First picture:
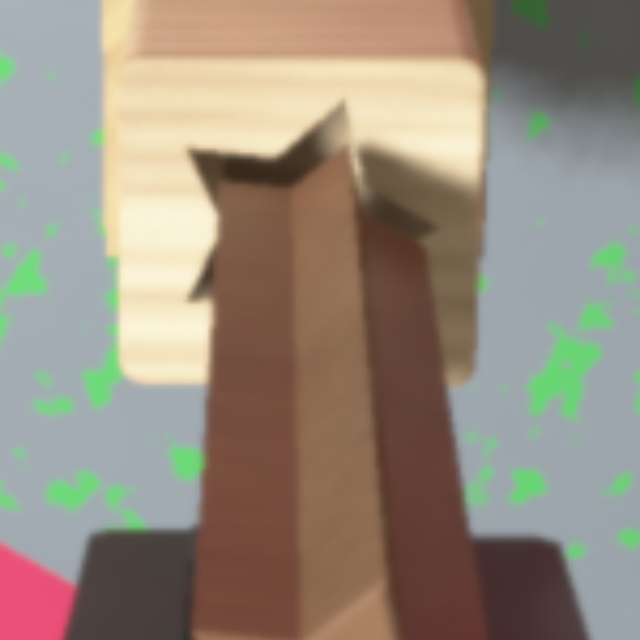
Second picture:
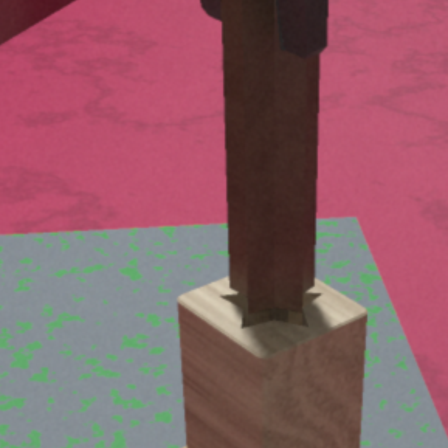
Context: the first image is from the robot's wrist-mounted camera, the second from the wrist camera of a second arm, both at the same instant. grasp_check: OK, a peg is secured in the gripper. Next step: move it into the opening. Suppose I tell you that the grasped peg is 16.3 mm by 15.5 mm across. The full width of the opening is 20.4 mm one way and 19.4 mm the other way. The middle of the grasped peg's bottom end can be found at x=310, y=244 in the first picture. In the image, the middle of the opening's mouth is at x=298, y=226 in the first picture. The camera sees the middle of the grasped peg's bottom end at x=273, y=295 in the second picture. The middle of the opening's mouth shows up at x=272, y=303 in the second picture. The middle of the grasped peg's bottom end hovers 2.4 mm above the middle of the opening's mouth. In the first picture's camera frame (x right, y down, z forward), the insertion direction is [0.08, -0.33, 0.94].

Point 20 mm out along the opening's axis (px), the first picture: x=300, y=321
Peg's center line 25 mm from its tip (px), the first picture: x=315, y=369
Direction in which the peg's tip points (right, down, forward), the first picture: [0.08, -0.33, 0.94]
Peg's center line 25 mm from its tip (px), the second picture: x=272, y=171
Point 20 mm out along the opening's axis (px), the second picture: x=271, y=207
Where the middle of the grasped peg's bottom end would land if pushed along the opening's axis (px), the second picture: x=273, y=306
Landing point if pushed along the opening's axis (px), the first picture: x=310, y=233

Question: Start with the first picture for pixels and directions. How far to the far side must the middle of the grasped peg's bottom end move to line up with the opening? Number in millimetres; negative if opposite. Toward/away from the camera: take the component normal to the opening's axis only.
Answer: -1

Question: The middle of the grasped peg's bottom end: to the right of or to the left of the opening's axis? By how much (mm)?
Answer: 1 mm right

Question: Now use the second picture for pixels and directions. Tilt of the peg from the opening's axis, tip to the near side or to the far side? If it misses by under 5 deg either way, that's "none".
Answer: none
